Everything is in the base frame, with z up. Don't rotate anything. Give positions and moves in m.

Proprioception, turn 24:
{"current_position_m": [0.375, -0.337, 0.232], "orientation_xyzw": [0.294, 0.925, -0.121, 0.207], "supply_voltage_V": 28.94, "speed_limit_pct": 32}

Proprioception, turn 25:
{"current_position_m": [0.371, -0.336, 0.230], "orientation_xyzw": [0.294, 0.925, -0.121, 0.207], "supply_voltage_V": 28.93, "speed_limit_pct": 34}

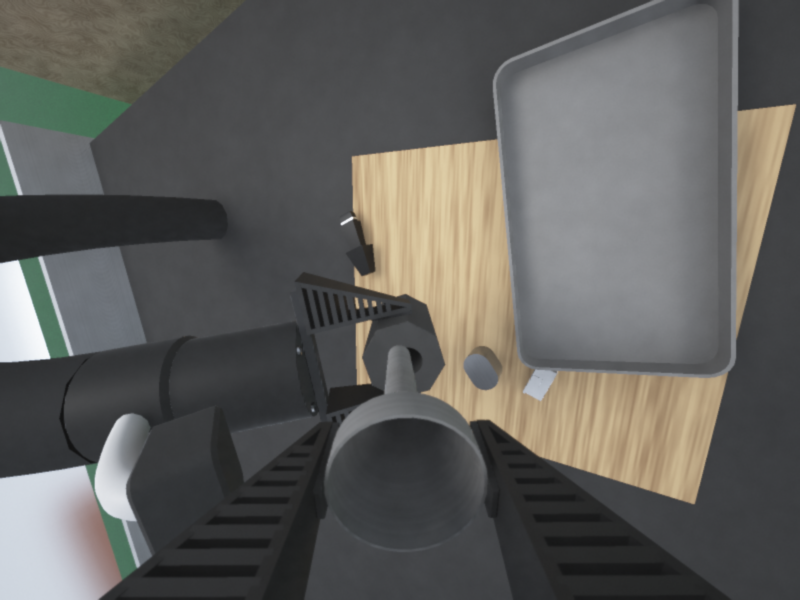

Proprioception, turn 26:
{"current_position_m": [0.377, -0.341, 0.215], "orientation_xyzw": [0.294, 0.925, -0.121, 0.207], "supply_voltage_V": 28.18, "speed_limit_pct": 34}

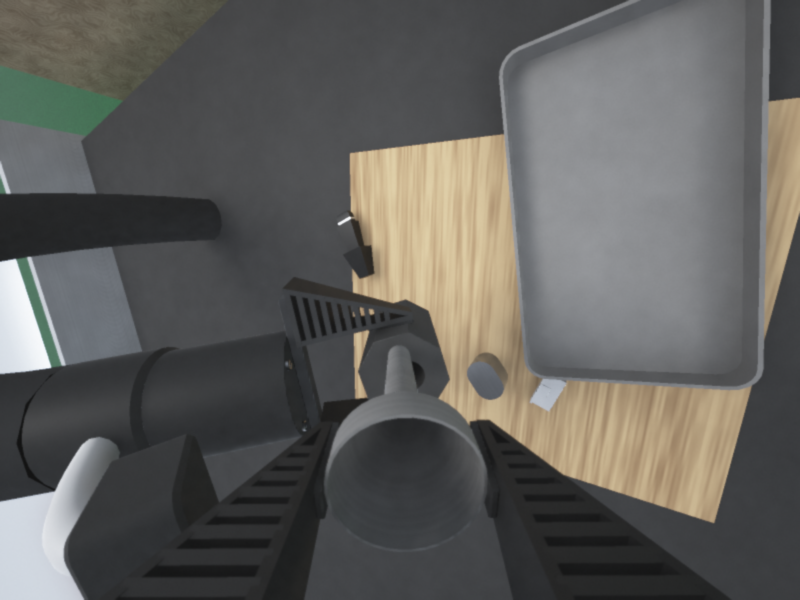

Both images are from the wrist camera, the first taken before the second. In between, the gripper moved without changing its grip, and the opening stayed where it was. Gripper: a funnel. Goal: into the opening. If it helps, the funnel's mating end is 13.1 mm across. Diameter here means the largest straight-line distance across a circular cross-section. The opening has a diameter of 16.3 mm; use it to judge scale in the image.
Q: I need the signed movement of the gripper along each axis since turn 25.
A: [0.006, -0.005, -0.015]
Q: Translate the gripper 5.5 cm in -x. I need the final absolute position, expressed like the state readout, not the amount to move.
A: [0.322, -0.341, 0.215]
